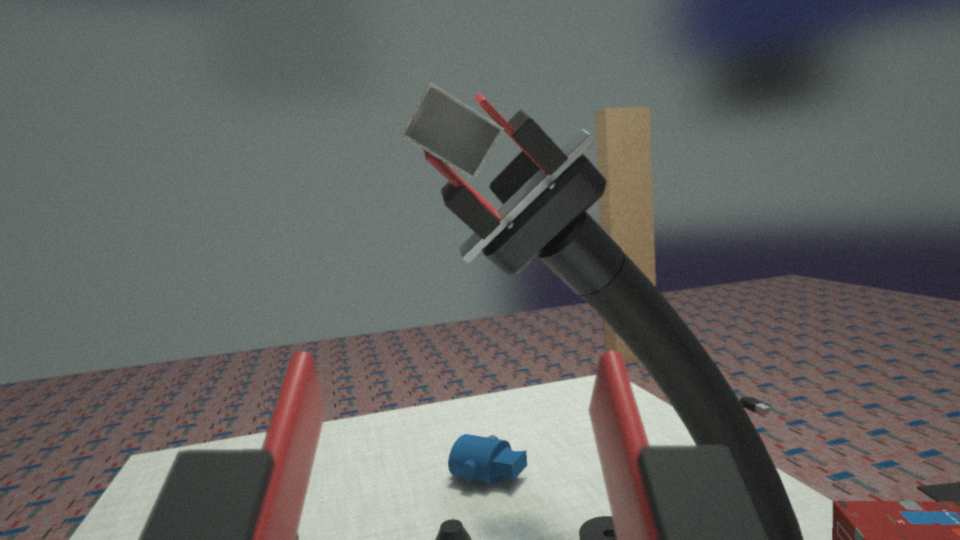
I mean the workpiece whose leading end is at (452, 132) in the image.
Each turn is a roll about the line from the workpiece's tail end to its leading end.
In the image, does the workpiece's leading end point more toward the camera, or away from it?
toward
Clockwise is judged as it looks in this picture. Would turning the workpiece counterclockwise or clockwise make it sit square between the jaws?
clockwise
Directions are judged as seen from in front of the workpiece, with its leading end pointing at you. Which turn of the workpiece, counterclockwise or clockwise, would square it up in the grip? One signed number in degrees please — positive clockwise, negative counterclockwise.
14
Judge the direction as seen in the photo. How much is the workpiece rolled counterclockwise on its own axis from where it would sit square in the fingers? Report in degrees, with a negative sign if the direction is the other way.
14
